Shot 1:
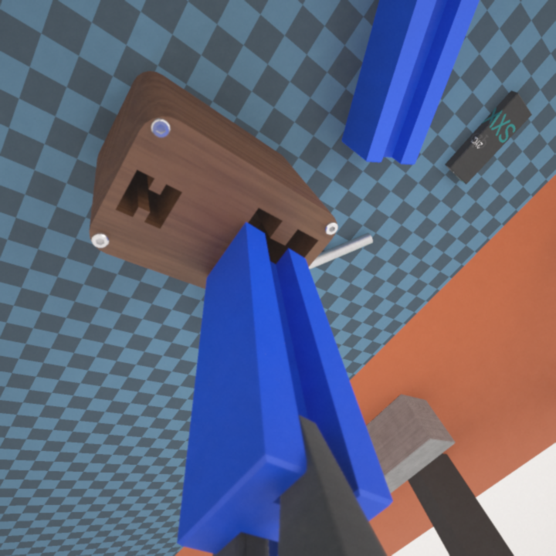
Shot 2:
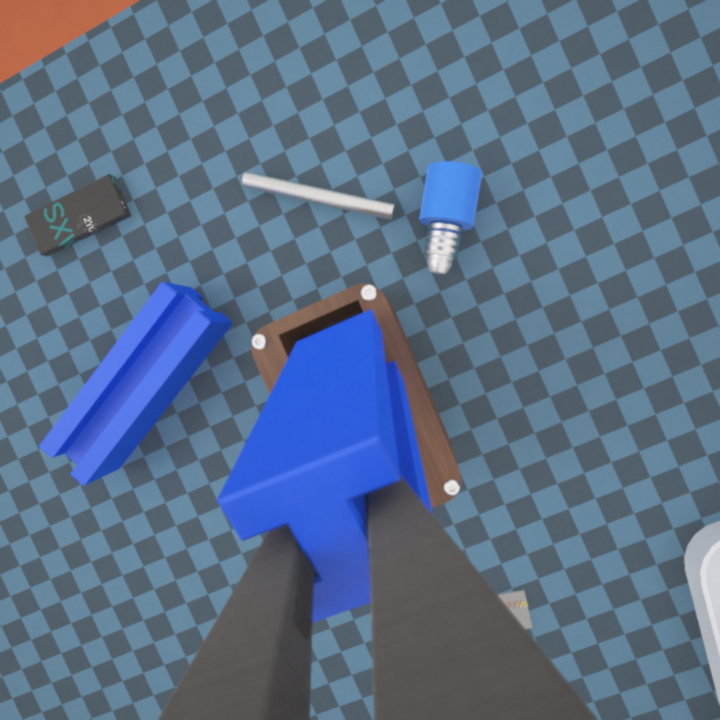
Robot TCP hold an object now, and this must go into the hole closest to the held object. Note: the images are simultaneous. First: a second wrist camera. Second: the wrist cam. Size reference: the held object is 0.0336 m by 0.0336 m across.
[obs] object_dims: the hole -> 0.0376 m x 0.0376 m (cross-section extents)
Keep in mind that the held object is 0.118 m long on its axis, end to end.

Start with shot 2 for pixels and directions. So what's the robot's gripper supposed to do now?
Tilt the object's rear end 5 degrees left and 14 degrees up in the image, pivoting on its tip. Shift the object 7 mm left. Then guide it straight in.
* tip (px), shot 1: (256, 267)
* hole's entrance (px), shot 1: (267, 255)
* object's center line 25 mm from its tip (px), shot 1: (259, 295)
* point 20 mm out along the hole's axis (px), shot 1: (279, 280)
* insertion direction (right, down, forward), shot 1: [-0.30, -0.61, 0.73]
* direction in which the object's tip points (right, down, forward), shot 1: [-0.10, -0.50, 0.86]
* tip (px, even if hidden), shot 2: (350, 361)
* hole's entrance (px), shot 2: (335, 358)
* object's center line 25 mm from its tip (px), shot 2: (348, 381)
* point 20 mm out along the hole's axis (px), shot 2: (327, 361)
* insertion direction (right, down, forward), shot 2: [0.11, -0.07, 0.99]
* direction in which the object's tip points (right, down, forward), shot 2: [0.01, -0.31, 0.95]
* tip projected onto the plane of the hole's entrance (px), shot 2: (352, 360)
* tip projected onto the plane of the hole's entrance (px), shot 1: (253, 262)
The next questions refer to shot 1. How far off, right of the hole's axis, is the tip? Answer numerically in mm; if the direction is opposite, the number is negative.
-7
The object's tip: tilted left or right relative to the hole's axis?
right
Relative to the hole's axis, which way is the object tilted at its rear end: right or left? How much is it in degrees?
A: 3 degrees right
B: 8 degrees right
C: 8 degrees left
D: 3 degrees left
C
